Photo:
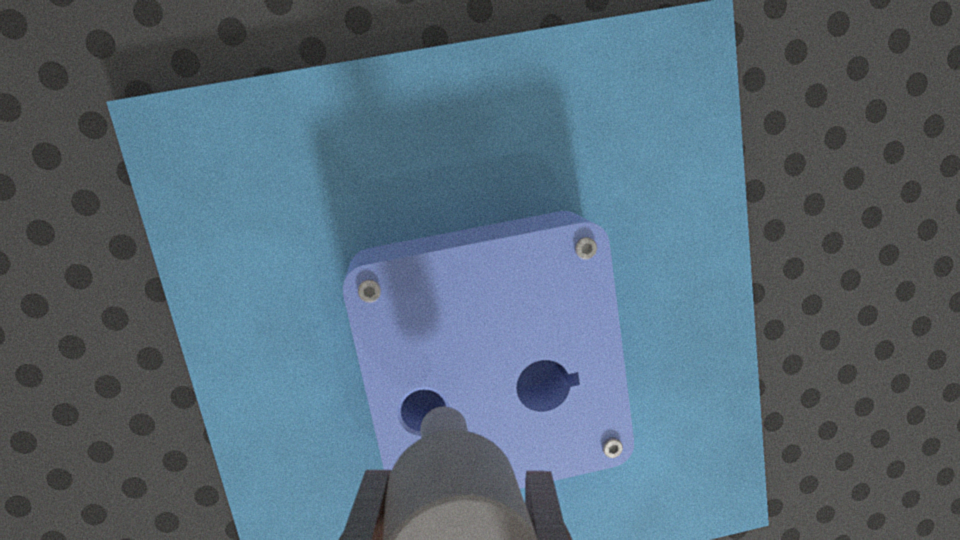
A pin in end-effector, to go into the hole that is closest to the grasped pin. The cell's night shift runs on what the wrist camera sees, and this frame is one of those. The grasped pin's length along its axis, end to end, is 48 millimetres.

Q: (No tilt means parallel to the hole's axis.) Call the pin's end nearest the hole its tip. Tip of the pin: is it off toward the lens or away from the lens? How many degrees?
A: Away from the lens, 4°
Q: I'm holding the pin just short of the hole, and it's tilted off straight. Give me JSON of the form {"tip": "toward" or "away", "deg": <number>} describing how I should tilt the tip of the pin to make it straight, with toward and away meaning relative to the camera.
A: {"tip": "toward", "deg": 4}
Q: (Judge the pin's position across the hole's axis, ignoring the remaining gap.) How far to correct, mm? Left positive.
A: 3.8 mm
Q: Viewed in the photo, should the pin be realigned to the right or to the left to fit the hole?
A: Left
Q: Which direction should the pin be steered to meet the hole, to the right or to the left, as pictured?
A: It should be steered to the left.
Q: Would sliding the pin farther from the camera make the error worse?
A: No
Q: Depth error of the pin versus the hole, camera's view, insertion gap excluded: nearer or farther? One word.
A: nearer
